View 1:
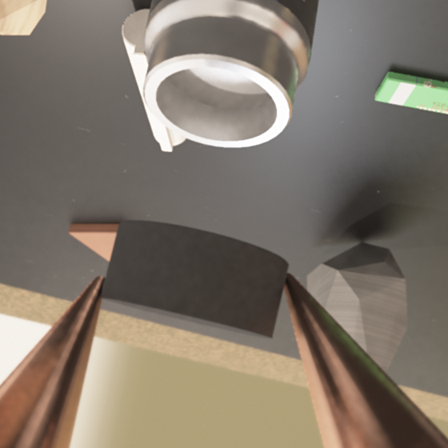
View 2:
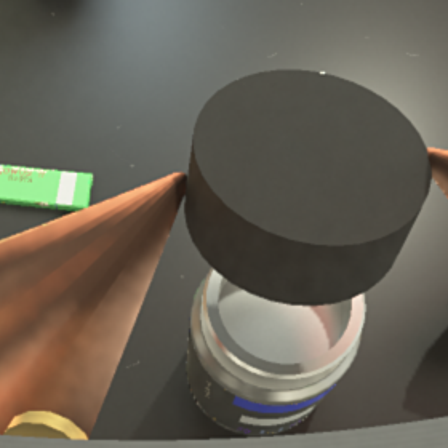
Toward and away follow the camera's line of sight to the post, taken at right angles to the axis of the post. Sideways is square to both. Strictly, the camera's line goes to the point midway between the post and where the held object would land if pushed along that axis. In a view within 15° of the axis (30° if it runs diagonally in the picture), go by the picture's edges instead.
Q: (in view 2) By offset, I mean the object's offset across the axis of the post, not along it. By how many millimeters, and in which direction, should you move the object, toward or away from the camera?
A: 3 mm toward the camera

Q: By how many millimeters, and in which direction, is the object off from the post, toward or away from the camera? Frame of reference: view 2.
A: 3 mm away from the camera

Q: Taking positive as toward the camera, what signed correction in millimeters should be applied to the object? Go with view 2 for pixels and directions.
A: +3 mm

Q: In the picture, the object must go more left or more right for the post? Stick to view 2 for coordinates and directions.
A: More right

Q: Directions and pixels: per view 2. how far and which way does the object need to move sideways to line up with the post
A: 5 mm right

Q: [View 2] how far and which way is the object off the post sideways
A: 5 mm left

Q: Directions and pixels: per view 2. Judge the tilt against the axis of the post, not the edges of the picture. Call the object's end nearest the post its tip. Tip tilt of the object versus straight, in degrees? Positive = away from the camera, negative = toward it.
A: -12°

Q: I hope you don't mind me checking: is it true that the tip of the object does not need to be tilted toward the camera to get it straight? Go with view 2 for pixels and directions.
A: Yes

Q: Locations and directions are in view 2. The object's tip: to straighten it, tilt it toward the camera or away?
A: Away, by 12°.
